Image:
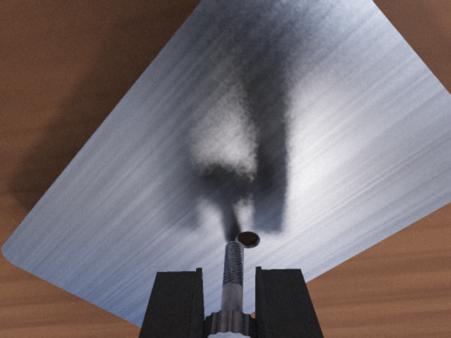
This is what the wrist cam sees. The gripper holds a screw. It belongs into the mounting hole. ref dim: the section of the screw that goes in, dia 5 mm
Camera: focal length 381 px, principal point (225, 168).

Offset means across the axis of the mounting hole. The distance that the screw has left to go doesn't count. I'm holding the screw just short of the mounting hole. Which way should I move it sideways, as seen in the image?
Right.
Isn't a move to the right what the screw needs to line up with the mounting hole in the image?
Yes
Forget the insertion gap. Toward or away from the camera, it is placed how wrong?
Too far away from the camera
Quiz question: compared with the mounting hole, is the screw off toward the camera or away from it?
Away from it
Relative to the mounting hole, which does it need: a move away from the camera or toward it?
toward
